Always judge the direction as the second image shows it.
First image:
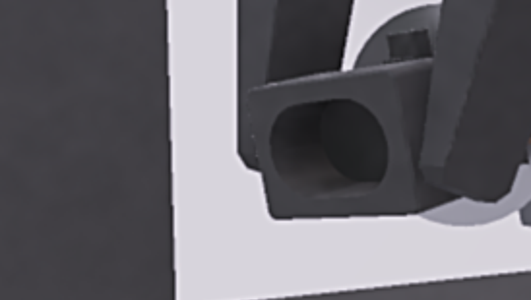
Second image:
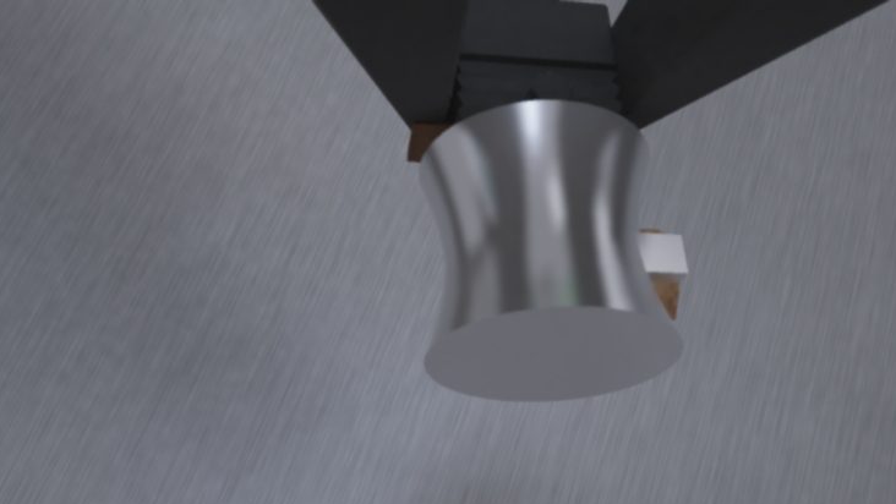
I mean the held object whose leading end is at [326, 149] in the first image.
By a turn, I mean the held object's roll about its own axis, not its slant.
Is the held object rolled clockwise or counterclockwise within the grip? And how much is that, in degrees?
Clockwise, 7°
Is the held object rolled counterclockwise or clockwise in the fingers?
Clockwise
